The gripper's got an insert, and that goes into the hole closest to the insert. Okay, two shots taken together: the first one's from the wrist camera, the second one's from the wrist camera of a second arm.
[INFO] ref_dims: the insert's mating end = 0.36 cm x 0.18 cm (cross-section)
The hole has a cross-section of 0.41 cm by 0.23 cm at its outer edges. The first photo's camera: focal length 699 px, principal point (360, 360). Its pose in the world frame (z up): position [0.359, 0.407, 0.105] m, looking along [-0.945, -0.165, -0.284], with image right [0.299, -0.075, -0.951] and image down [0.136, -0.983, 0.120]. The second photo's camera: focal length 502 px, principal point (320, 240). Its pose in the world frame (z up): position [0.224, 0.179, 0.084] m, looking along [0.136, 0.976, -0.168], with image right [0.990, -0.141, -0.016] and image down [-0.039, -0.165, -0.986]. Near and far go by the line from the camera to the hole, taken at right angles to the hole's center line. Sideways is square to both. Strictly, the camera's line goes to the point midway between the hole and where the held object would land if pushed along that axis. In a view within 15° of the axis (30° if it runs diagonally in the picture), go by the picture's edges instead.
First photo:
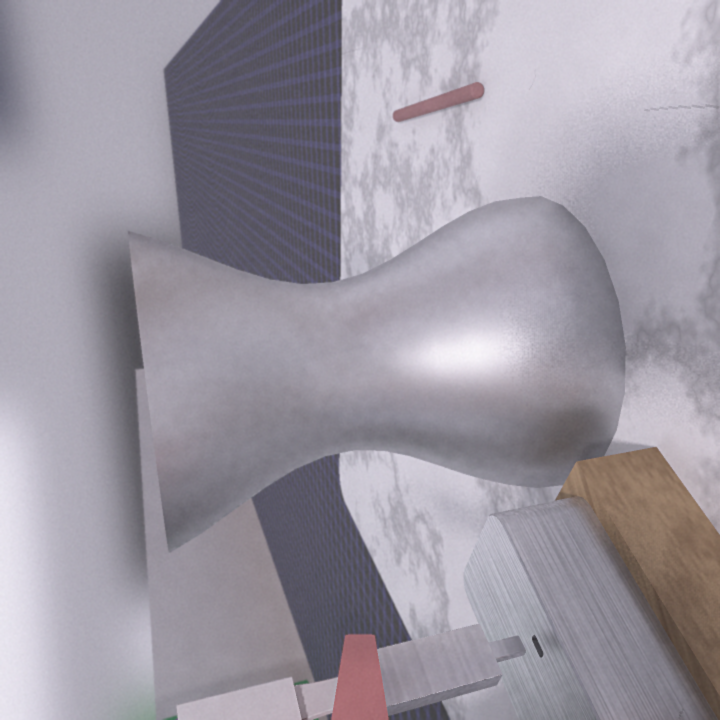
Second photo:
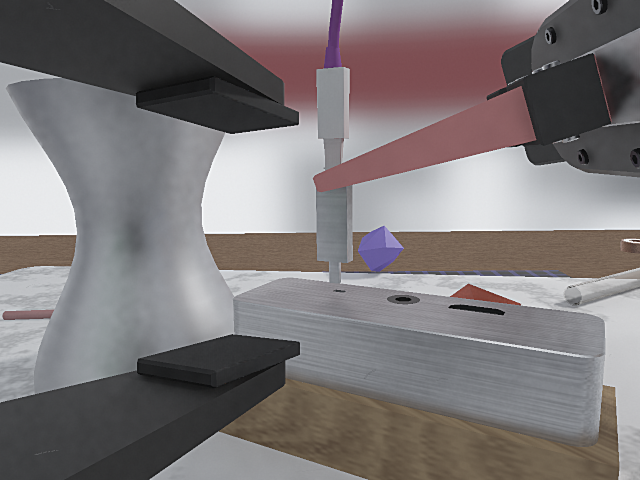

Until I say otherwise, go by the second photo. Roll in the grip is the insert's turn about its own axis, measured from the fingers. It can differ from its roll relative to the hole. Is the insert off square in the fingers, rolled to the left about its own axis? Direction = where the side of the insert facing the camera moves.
yes
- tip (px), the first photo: (521, 645)
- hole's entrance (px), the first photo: (537, 646)
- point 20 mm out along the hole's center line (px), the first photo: (441, 672)
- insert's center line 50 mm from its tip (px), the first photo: (261, 714)
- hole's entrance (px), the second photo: (339, 291)
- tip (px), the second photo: (335, 282)
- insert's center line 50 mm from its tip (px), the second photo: (333, 117)
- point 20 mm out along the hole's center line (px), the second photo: (338, 227)
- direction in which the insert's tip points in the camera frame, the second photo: [0.02, 0.99, 0.17]
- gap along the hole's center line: 2.7 mm
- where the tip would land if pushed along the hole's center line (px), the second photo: (335, 291)
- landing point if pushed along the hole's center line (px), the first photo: (533, 641)
